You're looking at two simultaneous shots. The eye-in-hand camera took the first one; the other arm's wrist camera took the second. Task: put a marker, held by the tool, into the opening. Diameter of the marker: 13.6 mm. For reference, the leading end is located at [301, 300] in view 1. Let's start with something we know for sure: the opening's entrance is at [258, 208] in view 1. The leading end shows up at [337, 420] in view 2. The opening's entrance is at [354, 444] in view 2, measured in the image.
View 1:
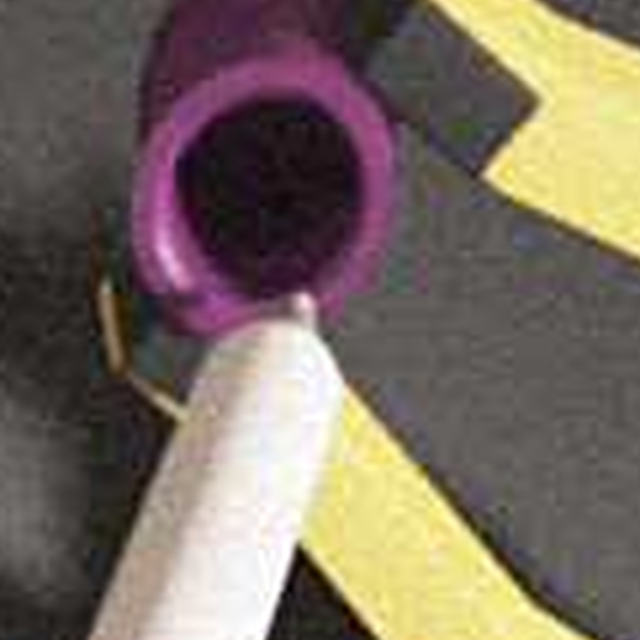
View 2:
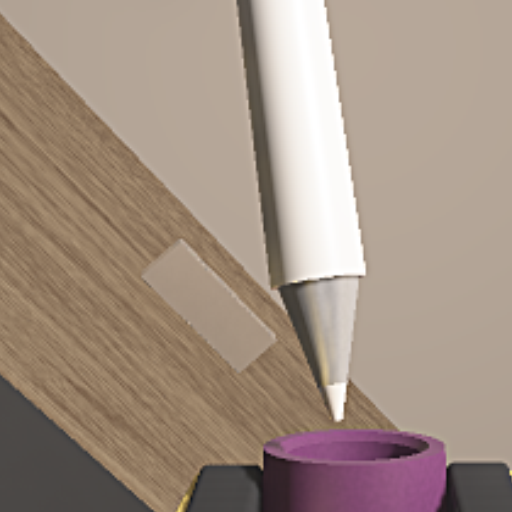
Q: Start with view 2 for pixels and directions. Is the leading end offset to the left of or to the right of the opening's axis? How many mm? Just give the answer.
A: 2.3 mm left

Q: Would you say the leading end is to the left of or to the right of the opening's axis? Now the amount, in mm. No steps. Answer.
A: 2.3 mm left

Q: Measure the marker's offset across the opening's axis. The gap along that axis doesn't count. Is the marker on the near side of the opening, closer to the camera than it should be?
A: Yes

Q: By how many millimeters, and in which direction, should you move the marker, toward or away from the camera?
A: 8.2 mm away from the camera

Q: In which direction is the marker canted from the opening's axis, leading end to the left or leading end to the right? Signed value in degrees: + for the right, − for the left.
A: 8

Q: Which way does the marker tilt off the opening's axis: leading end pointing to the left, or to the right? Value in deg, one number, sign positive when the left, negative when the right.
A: -8

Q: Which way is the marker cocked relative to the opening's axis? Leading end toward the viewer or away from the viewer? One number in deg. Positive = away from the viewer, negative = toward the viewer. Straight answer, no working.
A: -5
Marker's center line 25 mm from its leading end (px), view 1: [252, 432]
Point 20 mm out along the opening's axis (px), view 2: [352, 298]
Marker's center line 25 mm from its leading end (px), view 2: [311, 233]
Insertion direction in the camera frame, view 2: [0.01, 0.97, -0.24]
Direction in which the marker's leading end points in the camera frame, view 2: [0.15, 0.93, -0.32]
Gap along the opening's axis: 4.6 mm
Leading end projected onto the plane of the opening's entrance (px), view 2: [337, 457]
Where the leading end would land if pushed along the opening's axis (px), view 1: [302, 281]
